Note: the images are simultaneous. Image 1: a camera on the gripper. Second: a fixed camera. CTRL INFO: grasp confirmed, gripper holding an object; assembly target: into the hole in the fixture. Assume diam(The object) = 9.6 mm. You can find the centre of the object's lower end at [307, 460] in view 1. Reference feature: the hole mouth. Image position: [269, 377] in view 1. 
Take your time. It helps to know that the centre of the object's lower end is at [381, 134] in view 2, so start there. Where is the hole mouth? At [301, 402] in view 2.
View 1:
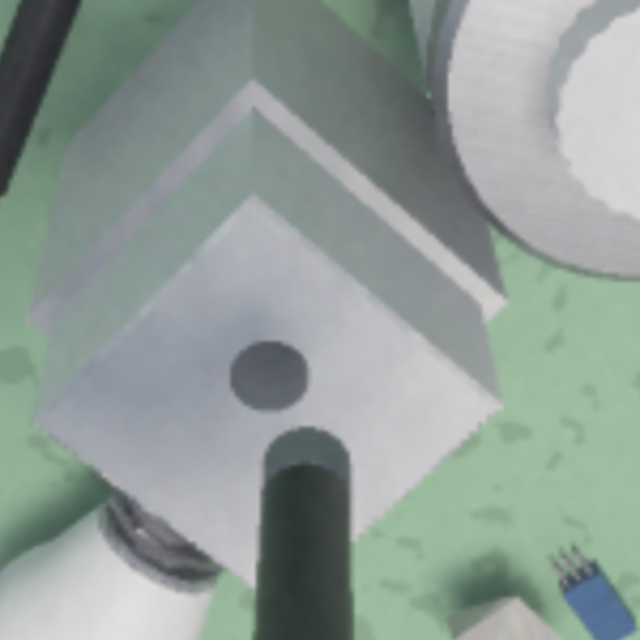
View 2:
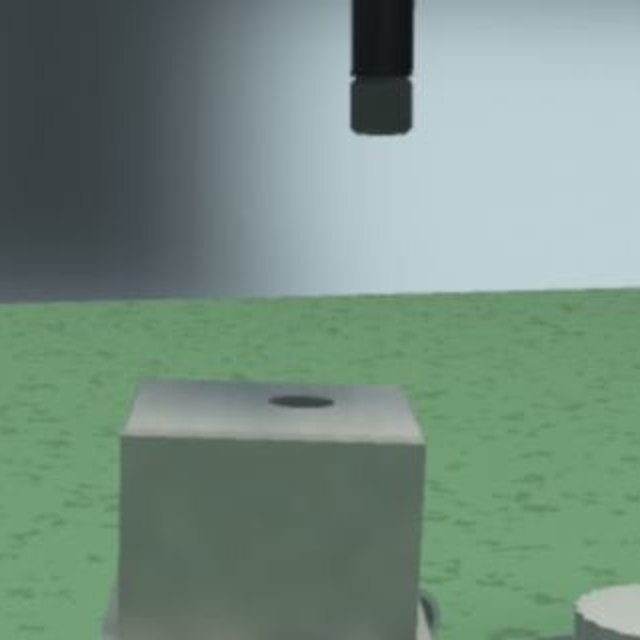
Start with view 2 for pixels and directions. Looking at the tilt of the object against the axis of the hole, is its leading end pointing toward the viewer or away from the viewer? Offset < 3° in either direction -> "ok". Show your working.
If it were straight, the object would be seen about 87° from end-on
It's seen about 88° from end-on
Its rear end leans 88 - 87 = 1° away from the viewer, so its leading end points toward the viewer
Answer: ok
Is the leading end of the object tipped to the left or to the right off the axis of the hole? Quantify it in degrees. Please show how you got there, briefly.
Leading end at [381, 134]
10 mm back along its center line: [382, 68]
If it were straight, that would be at [383, 68]
The difference has a component of 1.9 px to the left
At about 6.57 px/mm, that's 1.9 / 6.57 = 0.3 mm
Its rear end leans asin(0.3 / 10) = 2° that way, so its leading end points to the right
Answer: 2° right
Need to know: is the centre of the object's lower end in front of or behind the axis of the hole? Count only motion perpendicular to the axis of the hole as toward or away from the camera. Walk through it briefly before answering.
View 2: leading end at [381, 134], hole at [301, 402]
View 1: leading end at [307, 460], hole at [269, 377]
Let g be the gap along the axis, d the offset away from view 2's camera, and s the offset to the right in view 2
s ≈ 10.7 mm
In view 2 it looks 41.4 mm out along the axis: 0.98 g + 0.18 d = 41.4
In view 1 it looks 9.2 mm out along the axis: 0.46 g - 0.63 d - 0.62 s = 9.2
Solving: g = 41.3 mm, d = 5.0 mm
Answer: behind
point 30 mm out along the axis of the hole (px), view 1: [270, 495]
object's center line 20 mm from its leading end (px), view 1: [304, 561]
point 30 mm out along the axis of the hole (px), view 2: [308, 208]
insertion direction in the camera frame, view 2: [-0.02, 0.98, 0.22]
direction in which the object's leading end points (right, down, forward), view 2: [0.00, 0.98, 0.20]
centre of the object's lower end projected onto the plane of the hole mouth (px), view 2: [369, 398]
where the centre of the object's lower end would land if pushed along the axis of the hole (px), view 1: [300, 299]
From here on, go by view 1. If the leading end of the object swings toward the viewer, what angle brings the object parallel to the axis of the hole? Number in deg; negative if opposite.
-1
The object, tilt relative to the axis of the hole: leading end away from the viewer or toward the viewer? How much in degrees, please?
1° toward
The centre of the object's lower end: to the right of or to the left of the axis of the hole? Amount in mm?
4.2 mm right
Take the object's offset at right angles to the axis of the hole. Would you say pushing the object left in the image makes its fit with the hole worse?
No
